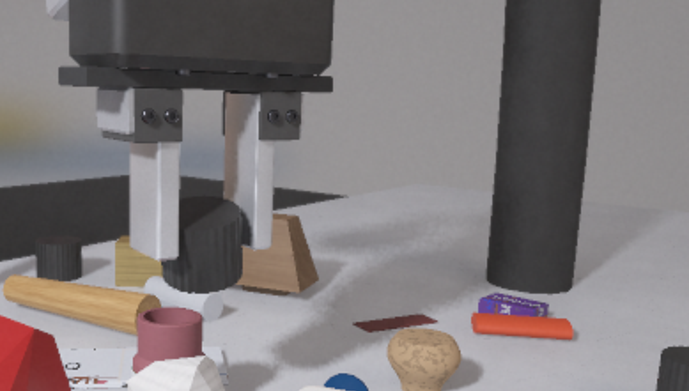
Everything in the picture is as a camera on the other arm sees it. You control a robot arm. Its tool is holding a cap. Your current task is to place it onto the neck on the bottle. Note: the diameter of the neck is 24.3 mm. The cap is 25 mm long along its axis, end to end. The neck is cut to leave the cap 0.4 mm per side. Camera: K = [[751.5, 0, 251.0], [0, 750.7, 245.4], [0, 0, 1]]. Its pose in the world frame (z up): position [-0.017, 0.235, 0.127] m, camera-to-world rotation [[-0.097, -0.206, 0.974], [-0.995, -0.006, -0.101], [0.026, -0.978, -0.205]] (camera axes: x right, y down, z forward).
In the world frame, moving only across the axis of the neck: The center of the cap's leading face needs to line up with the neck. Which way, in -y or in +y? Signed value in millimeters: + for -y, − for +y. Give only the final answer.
-12

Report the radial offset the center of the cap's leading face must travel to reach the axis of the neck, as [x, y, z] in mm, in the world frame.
[-0.3, 12.0, 0.0]

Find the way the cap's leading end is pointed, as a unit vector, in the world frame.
[0.26, -0.07, -0.96]

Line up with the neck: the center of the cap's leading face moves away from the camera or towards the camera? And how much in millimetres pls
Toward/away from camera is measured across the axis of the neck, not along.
Can't tell exactly from this view: probably between 2 mm towards and 8 mm away. A closer look or another angle would help.

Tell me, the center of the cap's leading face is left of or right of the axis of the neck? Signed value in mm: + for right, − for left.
12

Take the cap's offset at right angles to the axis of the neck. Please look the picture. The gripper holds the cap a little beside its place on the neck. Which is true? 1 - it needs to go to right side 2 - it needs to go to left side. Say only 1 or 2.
2

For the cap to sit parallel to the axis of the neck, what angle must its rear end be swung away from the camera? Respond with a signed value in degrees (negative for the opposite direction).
15

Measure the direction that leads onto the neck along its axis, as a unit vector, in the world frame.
[0.00, 0.00, -1.00]
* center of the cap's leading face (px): (202, 273)
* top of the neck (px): (170, 315)
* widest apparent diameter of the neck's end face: 62 px
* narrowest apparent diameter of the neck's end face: 18 px
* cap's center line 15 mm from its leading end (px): (200, 237)
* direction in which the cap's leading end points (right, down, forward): [0.02, 0.89, 0.46]
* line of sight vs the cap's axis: 61°

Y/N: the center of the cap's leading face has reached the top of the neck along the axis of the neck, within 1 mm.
no
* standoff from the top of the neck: 16 mm
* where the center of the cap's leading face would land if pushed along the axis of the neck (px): (202, 315)
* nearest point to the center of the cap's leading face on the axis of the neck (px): (170, 273)
